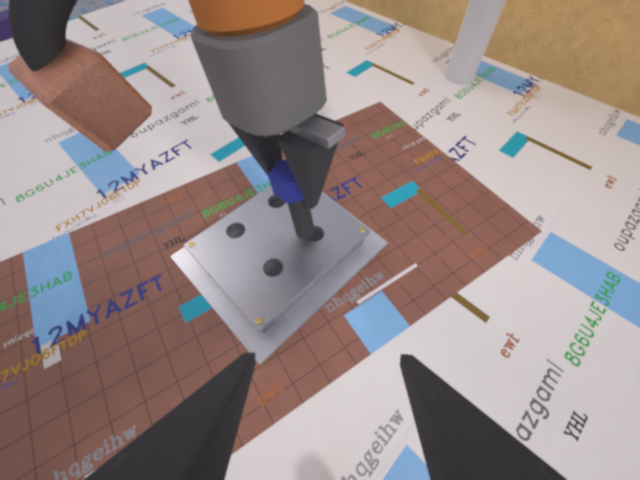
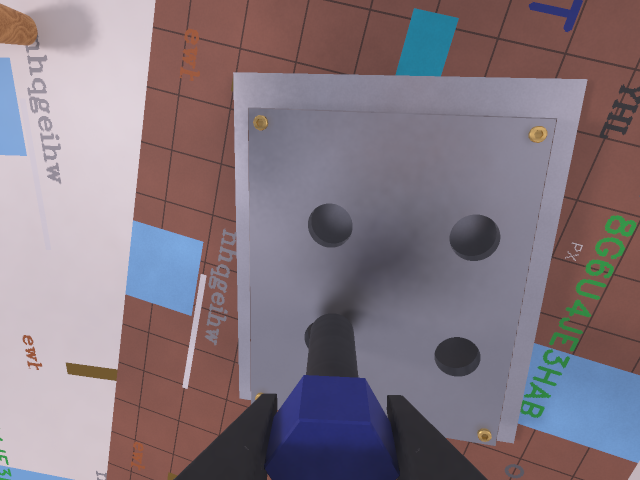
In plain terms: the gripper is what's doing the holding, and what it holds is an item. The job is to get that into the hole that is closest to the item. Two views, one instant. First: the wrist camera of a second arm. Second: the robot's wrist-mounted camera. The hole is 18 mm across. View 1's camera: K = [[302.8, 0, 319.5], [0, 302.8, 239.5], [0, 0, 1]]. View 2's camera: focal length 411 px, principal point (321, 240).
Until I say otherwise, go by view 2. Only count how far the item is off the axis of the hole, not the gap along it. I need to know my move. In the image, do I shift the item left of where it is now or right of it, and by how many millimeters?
Left of it, 1.6 mm
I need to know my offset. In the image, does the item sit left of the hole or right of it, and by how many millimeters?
Right of it, 1.6 mm
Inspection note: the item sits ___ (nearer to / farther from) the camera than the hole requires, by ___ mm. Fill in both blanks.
Nearer to, 8.4 mm
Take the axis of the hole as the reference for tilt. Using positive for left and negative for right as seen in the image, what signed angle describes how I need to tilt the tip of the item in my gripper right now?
-9.2°
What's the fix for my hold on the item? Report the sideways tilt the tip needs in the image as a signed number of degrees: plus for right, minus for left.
9.2°
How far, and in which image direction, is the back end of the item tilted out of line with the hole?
9.2° to the right
